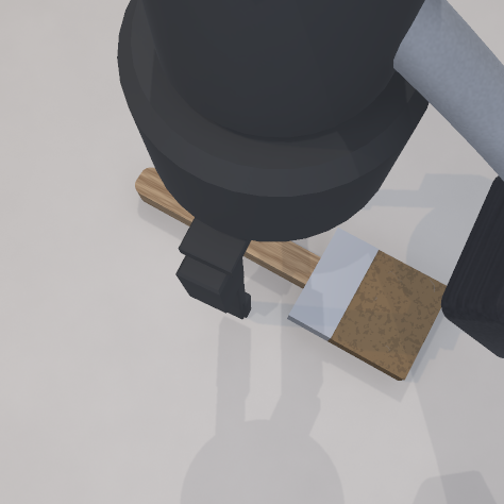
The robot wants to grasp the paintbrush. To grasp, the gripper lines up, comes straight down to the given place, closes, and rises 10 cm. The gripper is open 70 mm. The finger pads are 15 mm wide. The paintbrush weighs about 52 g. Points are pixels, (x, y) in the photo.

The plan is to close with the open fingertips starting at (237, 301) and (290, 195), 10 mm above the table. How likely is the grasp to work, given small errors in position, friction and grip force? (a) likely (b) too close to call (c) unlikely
b
